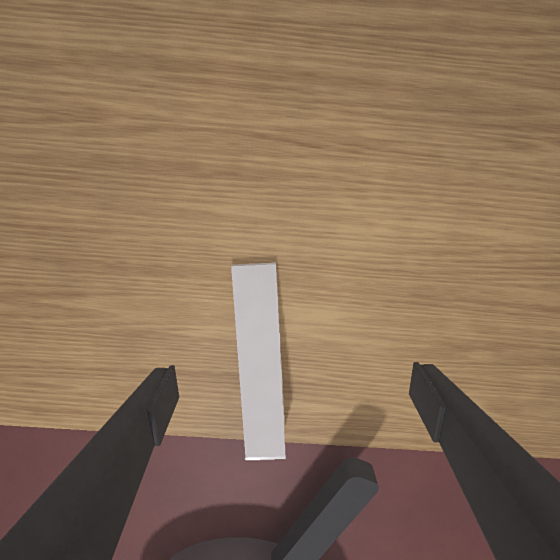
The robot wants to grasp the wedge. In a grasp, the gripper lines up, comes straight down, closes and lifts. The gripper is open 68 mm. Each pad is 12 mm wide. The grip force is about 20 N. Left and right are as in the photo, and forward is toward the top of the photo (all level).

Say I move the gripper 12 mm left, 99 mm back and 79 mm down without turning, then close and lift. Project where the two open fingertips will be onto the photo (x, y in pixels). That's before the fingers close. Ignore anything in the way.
(211, 430) and (322, 428)

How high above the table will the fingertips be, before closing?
15 mm

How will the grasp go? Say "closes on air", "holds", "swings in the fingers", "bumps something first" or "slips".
holds
